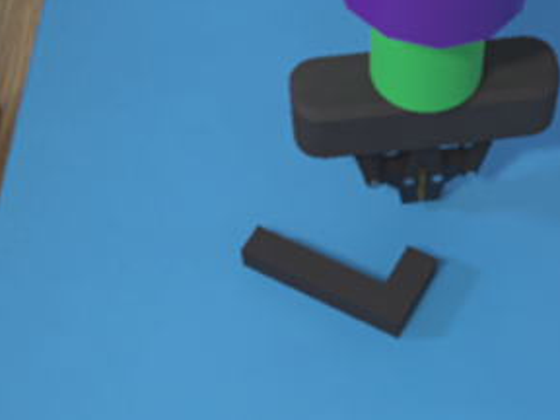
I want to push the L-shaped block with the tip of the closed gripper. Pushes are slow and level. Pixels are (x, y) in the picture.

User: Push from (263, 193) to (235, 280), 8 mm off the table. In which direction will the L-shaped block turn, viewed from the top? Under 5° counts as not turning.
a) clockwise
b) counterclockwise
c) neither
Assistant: b
